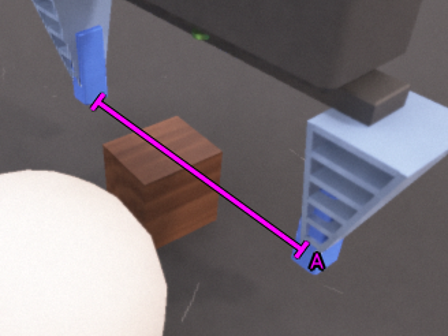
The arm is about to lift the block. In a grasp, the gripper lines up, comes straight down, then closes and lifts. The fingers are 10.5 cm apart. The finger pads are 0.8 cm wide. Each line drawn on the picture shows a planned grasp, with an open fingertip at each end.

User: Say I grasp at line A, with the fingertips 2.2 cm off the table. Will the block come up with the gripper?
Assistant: Yes
